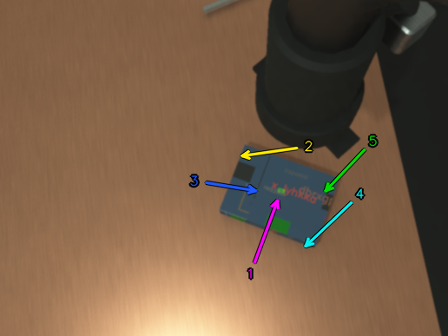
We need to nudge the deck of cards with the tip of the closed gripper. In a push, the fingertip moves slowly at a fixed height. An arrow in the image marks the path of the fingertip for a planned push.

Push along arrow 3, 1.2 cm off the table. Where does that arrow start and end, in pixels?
From (206, 182) to (255, 190)

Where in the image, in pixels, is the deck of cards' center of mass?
(279, 196)

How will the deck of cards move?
It slides along with almost no turn.
